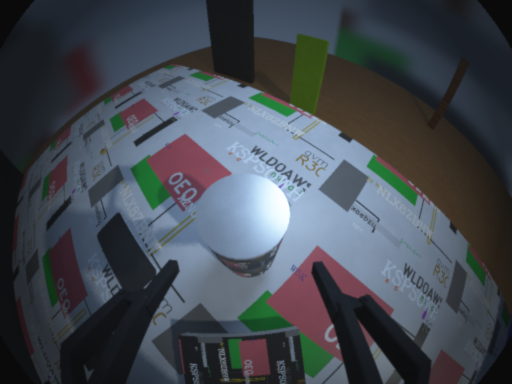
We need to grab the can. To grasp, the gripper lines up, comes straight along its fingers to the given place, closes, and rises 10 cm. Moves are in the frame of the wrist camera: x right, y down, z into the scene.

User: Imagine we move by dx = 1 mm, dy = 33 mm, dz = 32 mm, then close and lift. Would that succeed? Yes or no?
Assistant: No

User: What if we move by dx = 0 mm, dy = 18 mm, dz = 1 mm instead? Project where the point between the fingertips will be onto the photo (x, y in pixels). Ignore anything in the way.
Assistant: (244, 290)

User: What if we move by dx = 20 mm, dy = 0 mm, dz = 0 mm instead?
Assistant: (271, 270)
